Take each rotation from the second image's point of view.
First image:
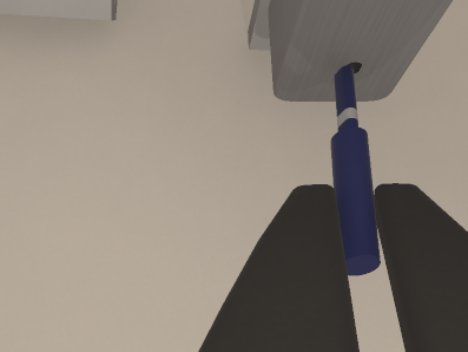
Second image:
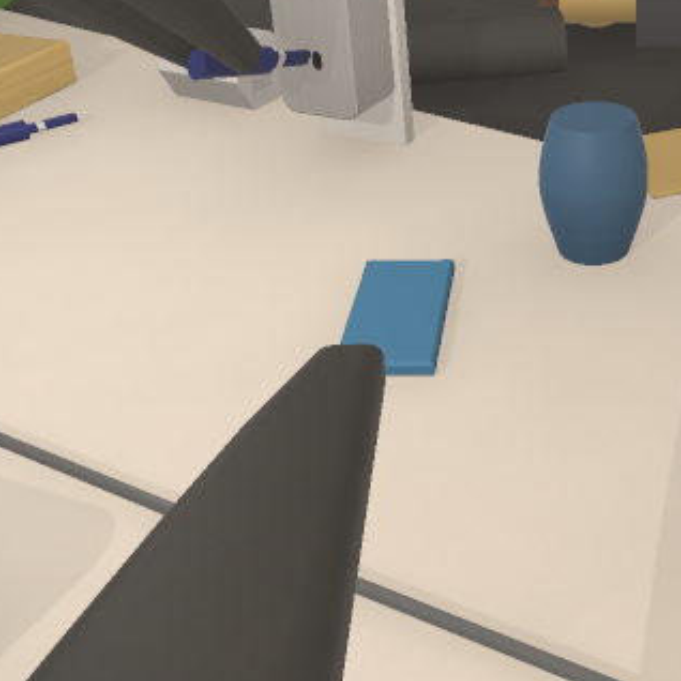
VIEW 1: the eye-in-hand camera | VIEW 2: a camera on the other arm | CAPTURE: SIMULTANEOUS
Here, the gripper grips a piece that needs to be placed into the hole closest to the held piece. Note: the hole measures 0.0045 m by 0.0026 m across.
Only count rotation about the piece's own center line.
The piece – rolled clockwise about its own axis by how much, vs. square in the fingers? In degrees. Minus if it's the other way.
31
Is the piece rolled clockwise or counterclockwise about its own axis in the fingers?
Clockwise
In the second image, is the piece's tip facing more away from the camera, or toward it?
Away
